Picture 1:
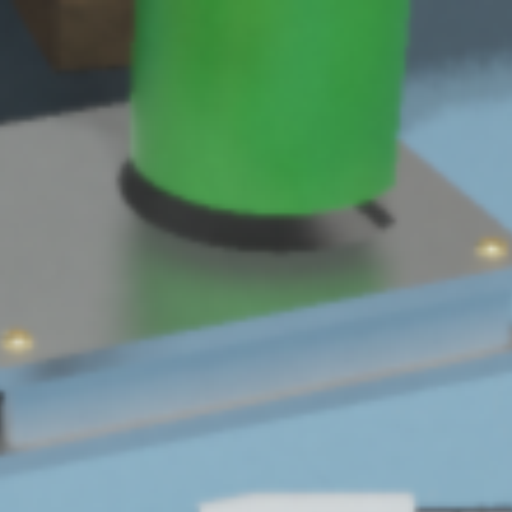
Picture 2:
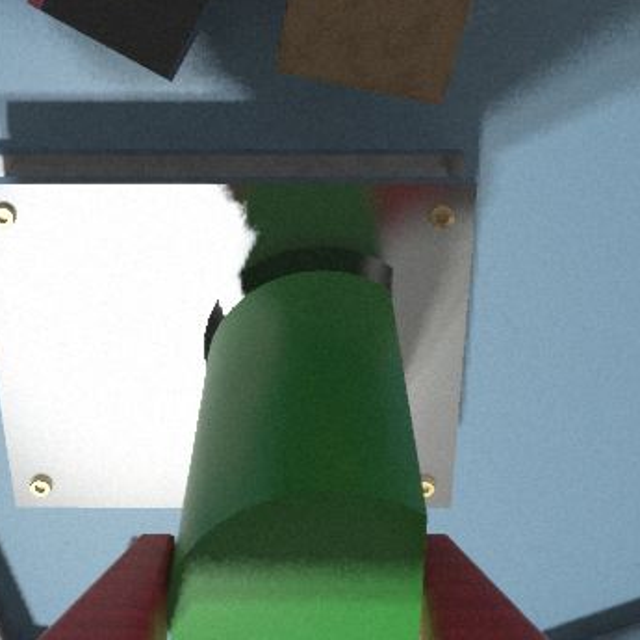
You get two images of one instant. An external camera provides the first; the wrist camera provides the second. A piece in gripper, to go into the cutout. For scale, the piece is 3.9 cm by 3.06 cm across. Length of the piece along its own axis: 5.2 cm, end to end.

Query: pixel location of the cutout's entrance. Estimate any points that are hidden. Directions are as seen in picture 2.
[320, 351]
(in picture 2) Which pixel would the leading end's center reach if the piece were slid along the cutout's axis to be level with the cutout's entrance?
[321, 354]
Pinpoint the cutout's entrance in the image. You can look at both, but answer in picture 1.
[263, 186]
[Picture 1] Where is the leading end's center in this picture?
[269, 151]
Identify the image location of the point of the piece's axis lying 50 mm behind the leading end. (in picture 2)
[327, 608]
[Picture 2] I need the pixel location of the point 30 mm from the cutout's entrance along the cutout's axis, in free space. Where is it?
[323, 465]
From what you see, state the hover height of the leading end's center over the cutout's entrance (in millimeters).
5.4 mm
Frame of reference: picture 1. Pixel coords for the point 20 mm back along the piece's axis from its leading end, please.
[277, 15]
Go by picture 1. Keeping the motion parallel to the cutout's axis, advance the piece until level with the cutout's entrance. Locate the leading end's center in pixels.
[266, 188]
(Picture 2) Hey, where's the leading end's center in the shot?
[321, 371]
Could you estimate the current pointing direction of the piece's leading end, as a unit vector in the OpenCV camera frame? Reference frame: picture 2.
[0.01, -0.40, 0.92]
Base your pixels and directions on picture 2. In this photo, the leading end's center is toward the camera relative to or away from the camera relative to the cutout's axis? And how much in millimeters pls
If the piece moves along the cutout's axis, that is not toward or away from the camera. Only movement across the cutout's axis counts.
away, 0.6 mm
